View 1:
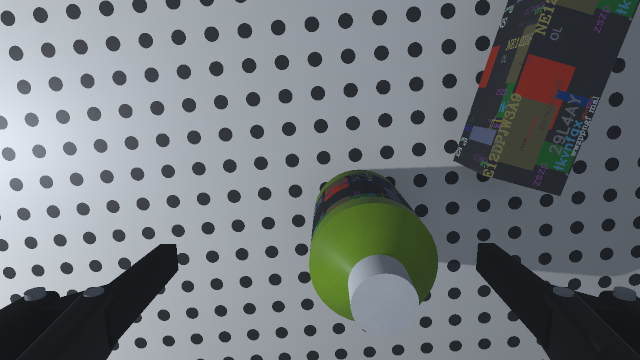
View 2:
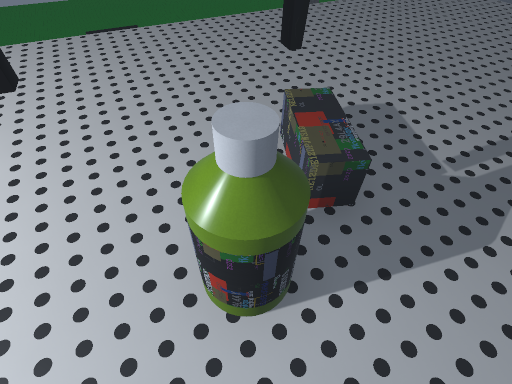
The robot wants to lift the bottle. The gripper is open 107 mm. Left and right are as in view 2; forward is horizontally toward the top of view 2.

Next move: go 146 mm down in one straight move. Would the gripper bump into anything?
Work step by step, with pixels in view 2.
Path of the gripper's tip: (167, 63) to (205, 251)
Height above the table: 147 mm to 1 mm
After 101 mm, the body of the gripper hits the bottle at (235, 104).
Answer: Yes
